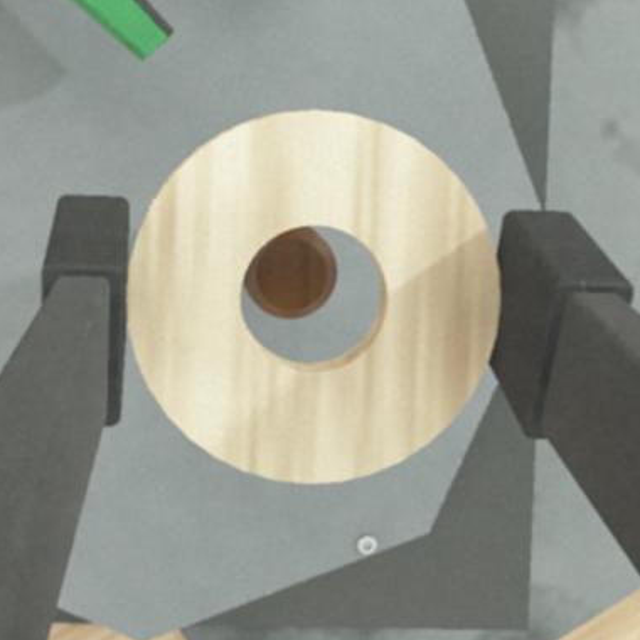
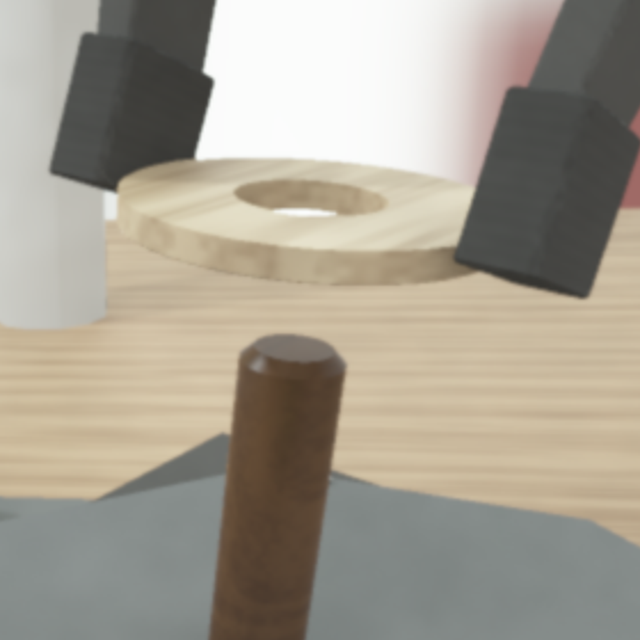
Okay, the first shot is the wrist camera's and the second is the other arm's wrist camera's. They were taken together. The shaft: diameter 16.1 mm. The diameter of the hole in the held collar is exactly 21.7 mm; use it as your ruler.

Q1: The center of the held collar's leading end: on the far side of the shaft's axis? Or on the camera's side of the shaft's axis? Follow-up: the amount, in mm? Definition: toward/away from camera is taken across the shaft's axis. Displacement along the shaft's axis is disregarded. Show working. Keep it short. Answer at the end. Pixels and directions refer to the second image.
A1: The second image: leading end at (306, 228), shaft at (294, 347)
The first image: leading end at (309, 292), shaft at (291, 274)
Let g be the gap along the axis, d the offset away from the second image's camera, and s the offset to the right in the second image
s ≈ -0.4 mm
In the second image it looks 16.9 mm out along the axis: 0.94 g + 0.33 d = 16.9
In the first image it looks 3.6 mm out along the axis: 0.23 g + 0.96 d - 0.16 s = 3.6
Solving: g = 18.2 mm, d = -0.7 mm
=> 0.7 mm to the camera's side
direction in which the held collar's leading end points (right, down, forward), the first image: [-0.02, -0.04, 1.00]
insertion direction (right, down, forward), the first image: [-0.02, -0.04, 1.00]
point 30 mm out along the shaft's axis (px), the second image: (320, 143)
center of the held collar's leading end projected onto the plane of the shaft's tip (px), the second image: (291, 348)
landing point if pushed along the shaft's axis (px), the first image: (292, 269)
